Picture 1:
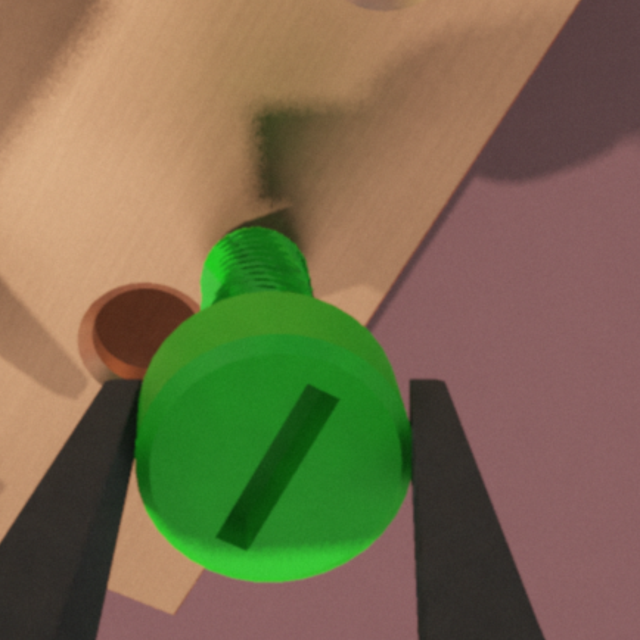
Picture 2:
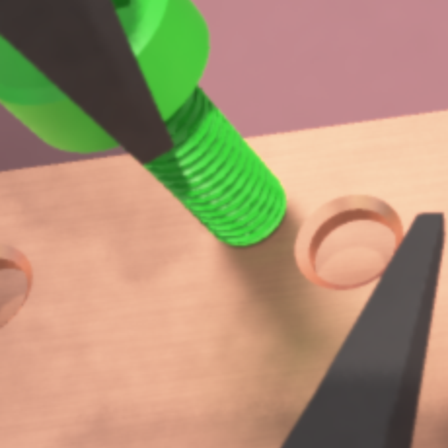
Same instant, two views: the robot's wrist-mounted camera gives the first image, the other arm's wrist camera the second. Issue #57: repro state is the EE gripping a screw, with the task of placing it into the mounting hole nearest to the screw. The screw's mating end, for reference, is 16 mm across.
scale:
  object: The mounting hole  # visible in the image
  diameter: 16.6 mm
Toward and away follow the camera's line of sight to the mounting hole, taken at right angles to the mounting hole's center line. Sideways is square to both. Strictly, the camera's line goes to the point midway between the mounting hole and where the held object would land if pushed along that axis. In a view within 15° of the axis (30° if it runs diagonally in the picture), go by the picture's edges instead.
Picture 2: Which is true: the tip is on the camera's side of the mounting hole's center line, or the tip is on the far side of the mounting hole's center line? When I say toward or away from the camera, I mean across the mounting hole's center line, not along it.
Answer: far side

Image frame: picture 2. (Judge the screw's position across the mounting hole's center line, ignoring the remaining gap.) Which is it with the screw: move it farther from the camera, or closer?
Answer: Move it closer to the camera, 15.7 mm.

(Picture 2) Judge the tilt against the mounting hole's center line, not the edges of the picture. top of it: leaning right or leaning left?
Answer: left

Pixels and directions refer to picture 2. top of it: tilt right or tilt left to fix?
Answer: right

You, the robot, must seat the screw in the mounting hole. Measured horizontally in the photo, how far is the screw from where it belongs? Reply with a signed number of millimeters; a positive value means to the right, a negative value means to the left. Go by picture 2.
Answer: -13.1 mm

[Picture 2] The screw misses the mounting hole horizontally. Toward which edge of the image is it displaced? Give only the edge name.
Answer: left
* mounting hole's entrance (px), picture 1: (146, 342)
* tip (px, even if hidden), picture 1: (254, 276)
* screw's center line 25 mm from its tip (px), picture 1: (262, 342)
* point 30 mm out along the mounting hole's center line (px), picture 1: (132, 454)
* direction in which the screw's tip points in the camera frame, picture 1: [-0.11, -0.37, 0.92]
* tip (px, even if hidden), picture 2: (249, 210)
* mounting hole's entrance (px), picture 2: (349, 240)
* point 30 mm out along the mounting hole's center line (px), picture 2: (303, 150)
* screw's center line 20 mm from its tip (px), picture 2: (198, 156)
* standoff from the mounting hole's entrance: 2.2 mm
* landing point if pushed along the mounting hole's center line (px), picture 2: (253, 216)
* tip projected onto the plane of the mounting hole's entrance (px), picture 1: (254, 269)

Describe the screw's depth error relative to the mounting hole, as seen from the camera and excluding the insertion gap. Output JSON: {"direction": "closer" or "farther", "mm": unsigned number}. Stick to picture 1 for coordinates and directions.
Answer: {"direction": "closer", "mm": 13.5}

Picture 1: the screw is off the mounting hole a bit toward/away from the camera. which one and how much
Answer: toward, 13.5 mm
